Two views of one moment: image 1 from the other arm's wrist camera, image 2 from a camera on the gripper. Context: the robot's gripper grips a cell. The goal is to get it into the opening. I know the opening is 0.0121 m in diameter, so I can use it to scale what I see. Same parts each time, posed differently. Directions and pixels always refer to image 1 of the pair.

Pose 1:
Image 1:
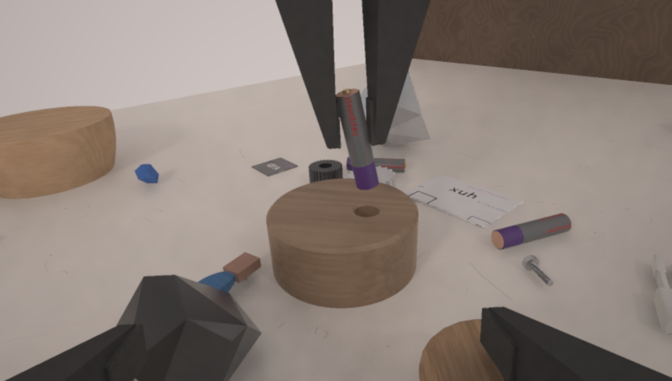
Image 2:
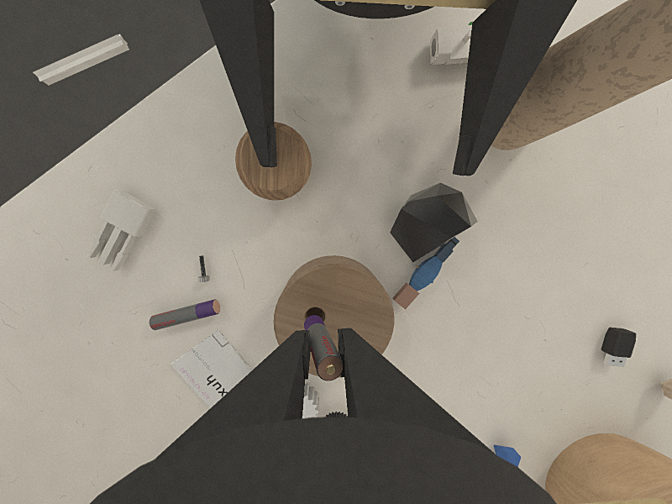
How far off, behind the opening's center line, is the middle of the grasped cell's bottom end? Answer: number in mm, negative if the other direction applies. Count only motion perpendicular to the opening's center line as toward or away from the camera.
-2.2
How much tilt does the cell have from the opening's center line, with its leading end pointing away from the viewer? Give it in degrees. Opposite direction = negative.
4
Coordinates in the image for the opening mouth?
[366, 210]
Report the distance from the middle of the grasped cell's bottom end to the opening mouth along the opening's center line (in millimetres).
14.3

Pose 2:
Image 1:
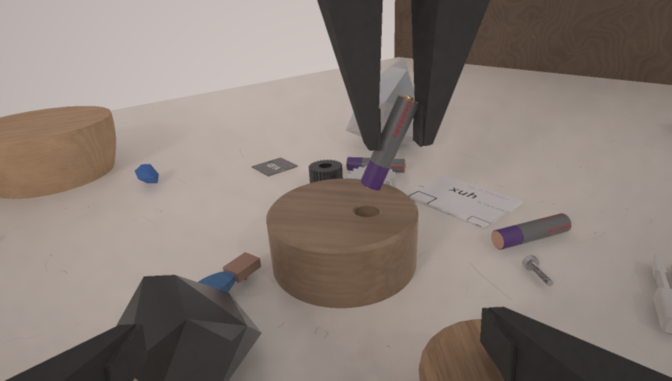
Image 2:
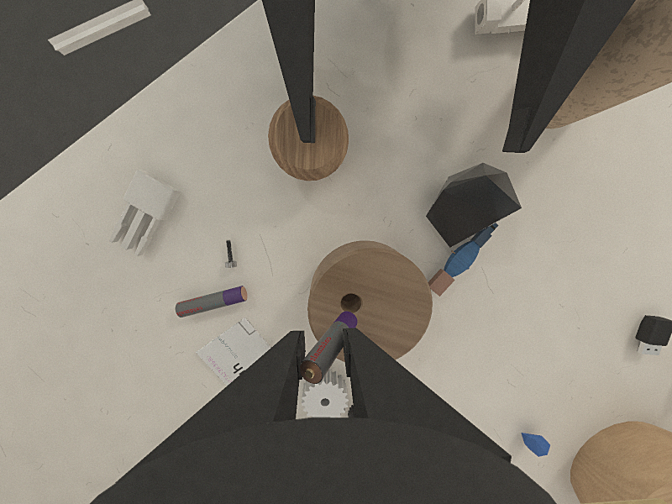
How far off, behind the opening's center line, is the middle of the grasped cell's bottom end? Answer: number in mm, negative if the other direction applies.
5.1
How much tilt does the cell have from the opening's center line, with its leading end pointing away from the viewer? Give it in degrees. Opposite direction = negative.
-7
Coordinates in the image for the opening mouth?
[366, 210]
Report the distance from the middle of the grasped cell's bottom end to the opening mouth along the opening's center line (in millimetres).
10.4

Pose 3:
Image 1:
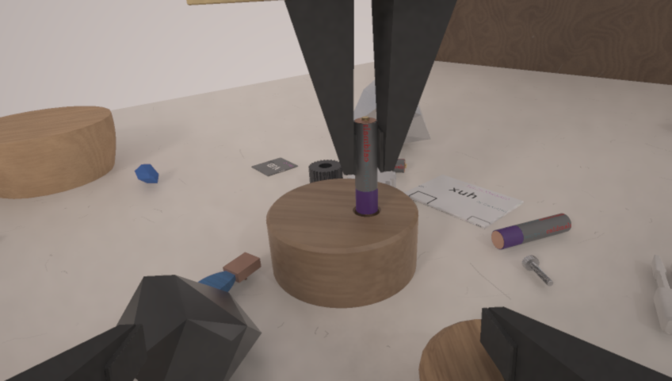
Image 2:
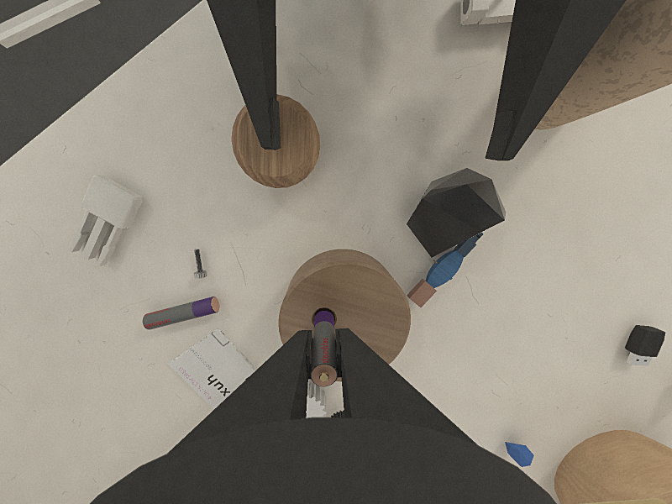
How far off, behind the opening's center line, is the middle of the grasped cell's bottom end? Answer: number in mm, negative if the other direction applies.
0.0
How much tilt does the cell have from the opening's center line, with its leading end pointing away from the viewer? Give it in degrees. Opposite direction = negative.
0
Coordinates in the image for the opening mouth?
[366, 210]
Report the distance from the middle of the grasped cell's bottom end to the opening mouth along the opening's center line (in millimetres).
0.2

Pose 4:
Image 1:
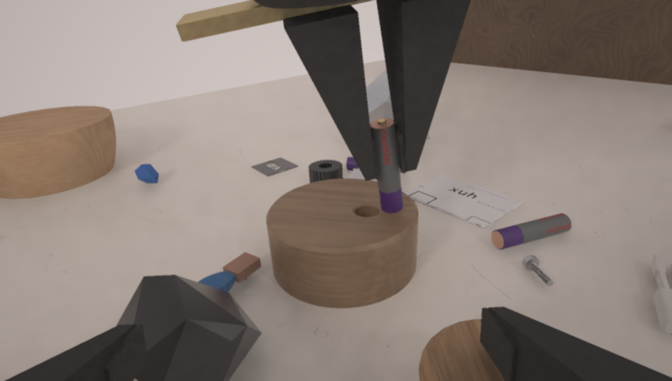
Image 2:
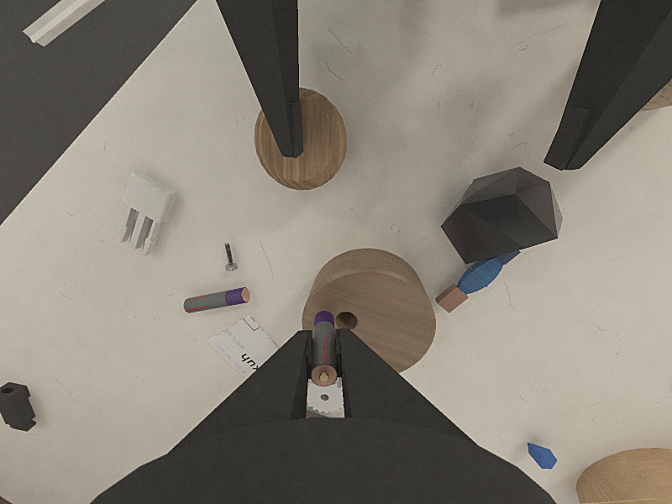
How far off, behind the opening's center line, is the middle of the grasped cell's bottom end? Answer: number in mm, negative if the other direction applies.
0.0
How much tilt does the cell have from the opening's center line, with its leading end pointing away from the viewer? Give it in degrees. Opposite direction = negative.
10
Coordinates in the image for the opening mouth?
[366, 210]
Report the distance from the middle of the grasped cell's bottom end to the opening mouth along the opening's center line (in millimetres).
1.7

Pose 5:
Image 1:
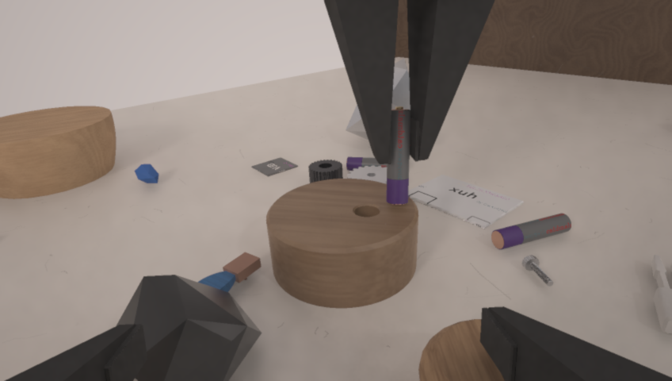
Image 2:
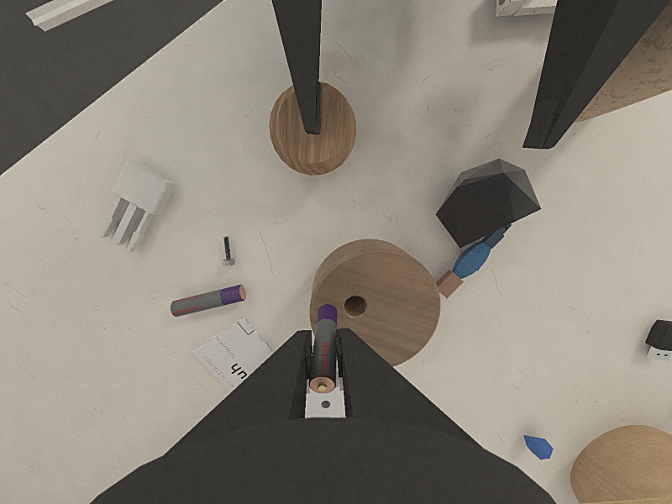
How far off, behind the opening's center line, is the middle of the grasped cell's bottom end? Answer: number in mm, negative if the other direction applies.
4.7
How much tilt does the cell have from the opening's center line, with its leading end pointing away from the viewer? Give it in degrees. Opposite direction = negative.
-13
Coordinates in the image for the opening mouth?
[366, 210]
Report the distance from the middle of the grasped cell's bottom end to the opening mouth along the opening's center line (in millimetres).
1.8

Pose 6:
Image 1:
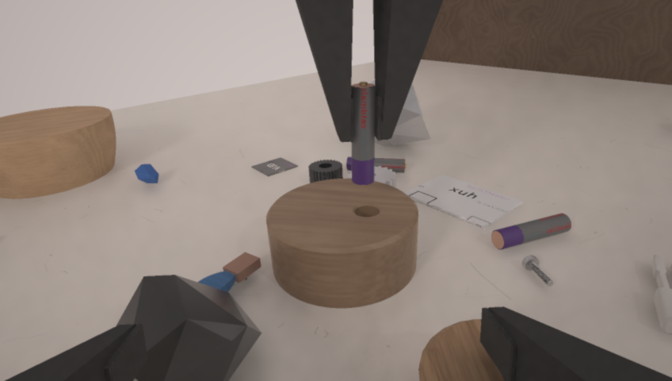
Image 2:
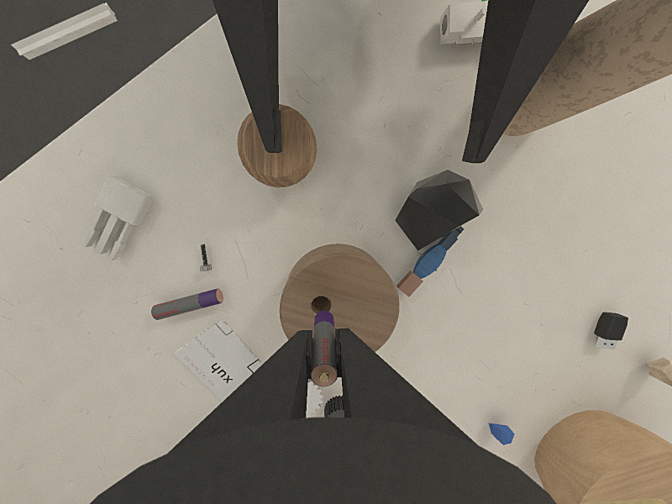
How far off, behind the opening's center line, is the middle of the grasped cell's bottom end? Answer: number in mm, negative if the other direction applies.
0.7
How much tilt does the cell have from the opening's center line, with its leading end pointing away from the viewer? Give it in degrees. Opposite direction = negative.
-1
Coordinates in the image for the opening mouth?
[366, 210]
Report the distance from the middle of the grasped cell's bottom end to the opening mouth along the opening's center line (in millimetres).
14.9
